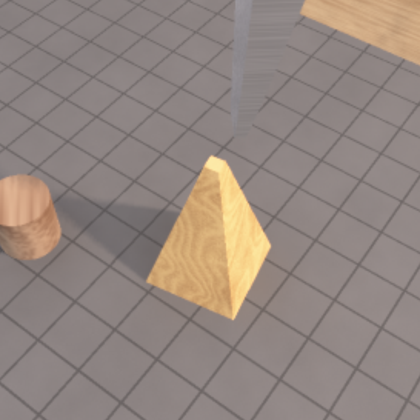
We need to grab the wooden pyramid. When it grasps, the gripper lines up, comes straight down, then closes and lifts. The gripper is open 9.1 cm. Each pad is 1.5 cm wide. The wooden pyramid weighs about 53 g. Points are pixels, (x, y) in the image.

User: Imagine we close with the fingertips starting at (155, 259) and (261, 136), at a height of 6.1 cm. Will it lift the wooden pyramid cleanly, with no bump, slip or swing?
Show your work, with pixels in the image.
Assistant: Way in: clear.
The fingers overlap it by 2.2 cm from their tips.
Width at the pads: 2.0 cm
Once gripped, the pads press on it about 15° from head-on.
Weight: about 53 g
Center of mass: (211, 239), 0.1 cm horizontally from the middle of where it's gripped
The pads can hold that.
Answer: Yes.
